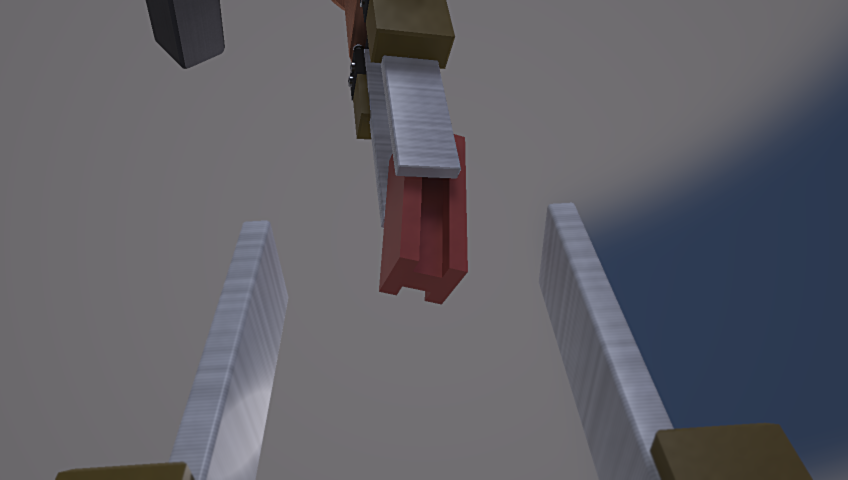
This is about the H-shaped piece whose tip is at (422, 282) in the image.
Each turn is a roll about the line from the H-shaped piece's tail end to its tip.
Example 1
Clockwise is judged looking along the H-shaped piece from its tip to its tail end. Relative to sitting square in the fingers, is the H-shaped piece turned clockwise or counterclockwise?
Clockwise

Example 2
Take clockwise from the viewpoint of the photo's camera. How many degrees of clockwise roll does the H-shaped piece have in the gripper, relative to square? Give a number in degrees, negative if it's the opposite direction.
+7

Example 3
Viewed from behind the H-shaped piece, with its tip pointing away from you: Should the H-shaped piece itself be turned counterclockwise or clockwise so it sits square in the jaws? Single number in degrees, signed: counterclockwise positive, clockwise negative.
-7

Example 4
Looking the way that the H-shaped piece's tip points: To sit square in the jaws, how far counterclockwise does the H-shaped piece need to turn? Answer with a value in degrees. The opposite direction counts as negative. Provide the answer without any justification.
-7
